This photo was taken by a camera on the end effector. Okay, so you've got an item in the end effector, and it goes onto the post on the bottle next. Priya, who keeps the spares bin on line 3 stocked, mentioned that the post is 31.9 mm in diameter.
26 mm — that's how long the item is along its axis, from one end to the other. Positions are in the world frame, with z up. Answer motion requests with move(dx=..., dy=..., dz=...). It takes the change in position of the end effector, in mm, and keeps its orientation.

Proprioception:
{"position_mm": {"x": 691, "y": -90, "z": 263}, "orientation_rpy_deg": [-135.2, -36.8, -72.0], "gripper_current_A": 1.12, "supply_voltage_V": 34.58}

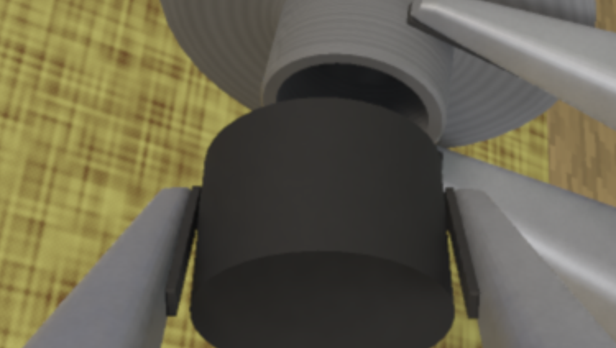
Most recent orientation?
[-135.2, -36.8, -72.0]
